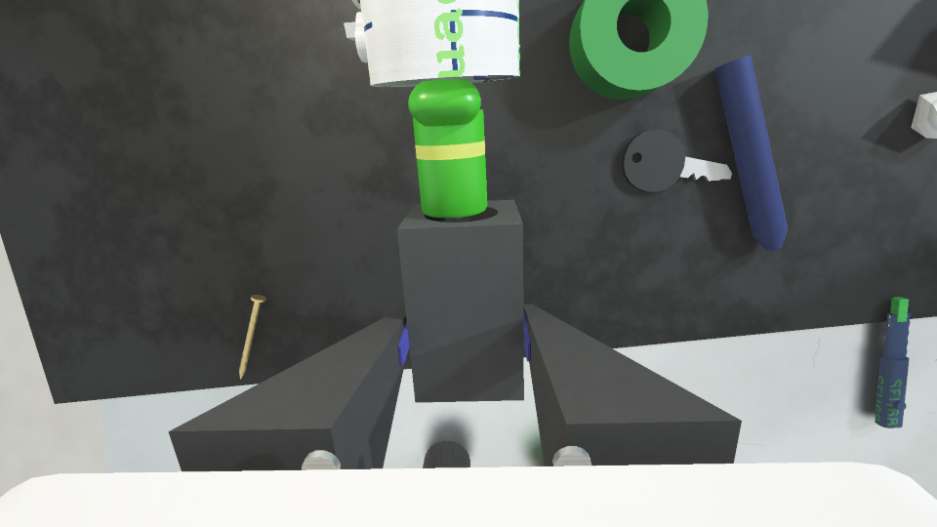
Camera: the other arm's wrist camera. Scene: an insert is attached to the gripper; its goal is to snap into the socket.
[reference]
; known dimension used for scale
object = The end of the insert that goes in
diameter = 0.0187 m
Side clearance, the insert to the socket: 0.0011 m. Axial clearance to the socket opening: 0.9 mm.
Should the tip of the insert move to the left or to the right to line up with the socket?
right
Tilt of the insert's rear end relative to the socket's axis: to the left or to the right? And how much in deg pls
left, 1°
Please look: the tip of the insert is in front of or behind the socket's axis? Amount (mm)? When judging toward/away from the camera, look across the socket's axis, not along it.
behind, 0.5 mm
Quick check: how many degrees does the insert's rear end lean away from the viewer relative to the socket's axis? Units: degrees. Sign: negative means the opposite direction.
-1
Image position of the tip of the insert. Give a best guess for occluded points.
x=454, y=210
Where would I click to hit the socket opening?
x=461, y=213
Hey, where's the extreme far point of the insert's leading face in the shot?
x=454, y=203
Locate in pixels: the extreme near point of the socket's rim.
x=462, y=222
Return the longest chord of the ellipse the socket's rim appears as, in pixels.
73 px
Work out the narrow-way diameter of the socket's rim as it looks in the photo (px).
16 px
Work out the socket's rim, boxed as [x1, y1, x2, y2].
[424, 205, 497, 222]
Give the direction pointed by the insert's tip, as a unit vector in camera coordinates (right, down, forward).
[0.06, 0.94, 0.34]
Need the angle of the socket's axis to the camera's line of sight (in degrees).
77°
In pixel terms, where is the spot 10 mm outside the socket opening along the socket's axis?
x=459, y=178
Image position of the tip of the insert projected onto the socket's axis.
x=461, y=210
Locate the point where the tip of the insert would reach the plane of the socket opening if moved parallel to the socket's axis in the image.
x=454, y=213
